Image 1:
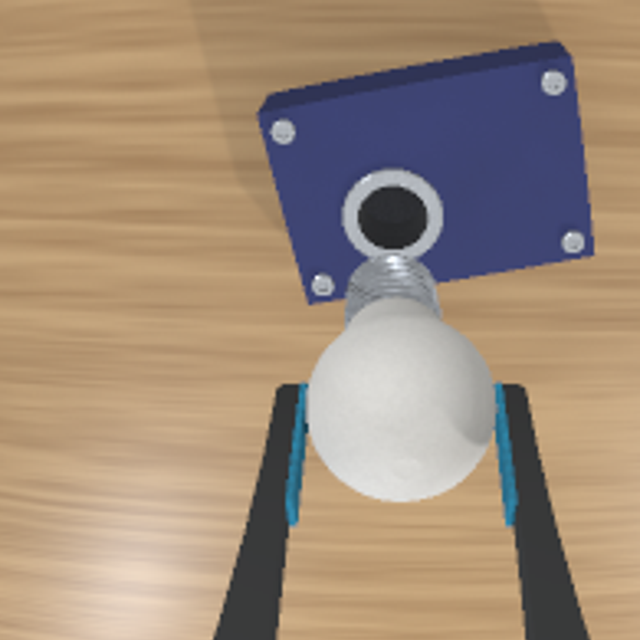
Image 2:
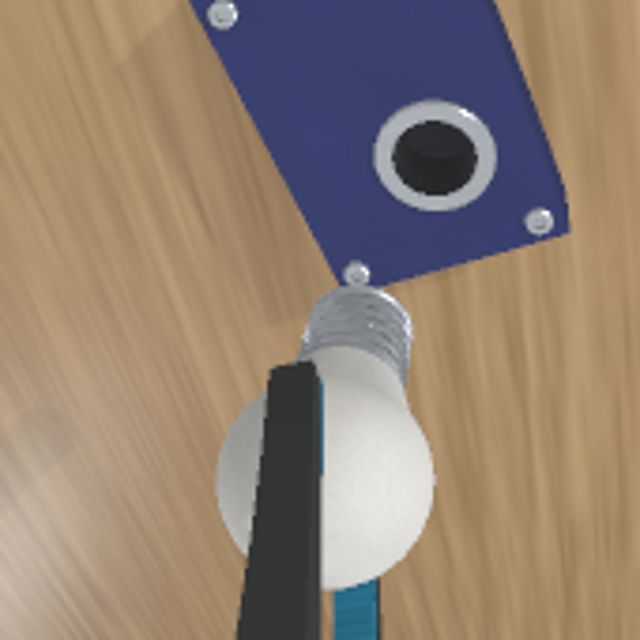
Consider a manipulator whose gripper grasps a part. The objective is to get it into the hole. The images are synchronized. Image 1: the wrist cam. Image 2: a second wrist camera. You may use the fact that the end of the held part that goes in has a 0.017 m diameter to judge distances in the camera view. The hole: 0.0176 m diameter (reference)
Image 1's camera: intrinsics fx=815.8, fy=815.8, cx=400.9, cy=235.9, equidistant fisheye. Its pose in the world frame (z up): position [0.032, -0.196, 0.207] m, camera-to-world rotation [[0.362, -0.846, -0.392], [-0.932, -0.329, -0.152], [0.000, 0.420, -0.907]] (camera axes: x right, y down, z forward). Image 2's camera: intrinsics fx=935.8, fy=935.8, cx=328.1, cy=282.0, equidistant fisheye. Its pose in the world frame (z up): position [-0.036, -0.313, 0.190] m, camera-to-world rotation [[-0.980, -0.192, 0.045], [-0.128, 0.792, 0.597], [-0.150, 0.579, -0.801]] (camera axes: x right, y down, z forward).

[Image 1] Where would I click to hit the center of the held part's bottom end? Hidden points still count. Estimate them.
(390, 292)
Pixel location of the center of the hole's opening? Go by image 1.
(392, 218)
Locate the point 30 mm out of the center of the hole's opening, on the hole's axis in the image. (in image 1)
(391, 274)
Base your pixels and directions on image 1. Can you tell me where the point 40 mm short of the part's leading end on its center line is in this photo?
(403, 427)
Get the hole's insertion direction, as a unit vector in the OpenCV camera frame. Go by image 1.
[0.00, -0.42, 0.91]
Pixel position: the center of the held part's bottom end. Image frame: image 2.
(361, 326)
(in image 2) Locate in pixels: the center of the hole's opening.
(434, 159)
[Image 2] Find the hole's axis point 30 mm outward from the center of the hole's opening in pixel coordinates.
(425, 238)
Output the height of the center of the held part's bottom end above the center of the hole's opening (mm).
54 mm
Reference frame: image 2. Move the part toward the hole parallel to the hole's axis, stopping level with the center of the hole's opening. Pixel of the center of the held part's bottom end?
(393, 164)
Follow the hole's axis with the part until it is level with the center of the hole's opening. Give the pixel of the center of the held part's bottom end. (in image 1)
(393, 185)
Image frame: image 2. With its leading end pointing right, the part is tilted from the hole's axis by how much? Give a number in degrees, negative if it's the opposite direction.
1
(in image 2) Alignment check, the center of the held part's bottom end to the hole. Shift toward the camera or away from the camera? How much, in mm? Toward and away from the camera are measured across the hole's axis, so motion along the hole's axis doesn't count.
toward, 3 mm
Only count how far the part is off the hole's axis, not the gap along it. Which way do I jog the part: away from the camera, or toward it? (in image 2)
toward
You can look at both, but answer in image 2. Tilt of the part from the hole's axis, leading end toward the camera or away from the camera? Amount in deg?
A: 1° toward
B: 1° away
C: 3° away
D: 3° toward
C
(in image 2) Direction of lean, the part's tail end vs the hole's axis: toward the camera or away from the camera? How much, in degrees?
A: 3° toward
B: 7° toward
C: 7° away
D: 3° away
A
